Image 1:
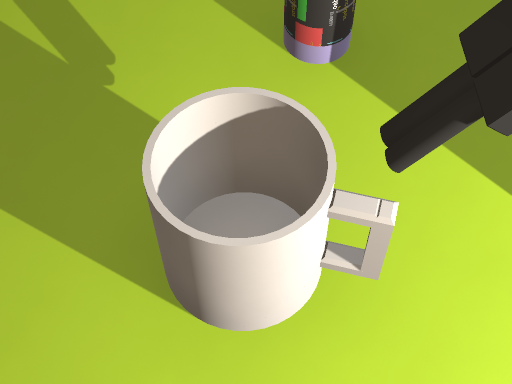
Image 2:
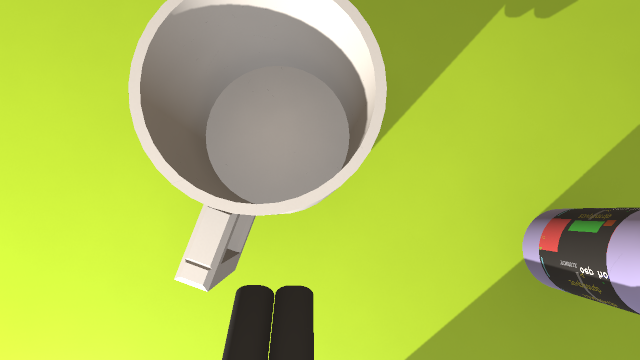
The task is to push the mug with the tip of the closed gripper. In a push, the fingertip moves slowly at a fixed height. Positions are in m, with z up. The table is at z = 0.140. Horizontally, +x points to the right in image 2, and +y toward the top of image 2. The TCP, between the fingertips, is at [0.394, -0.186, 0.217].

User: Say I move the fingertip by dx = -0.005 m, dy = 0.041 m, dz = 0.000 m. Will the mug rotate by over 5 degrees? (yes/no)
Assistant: no

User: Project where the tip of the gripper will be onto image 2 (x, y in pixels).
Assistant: [261, 165]

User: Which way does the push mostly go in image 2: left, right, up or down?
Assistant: up

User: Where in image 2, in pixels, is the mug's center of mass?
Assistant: [267, 134]
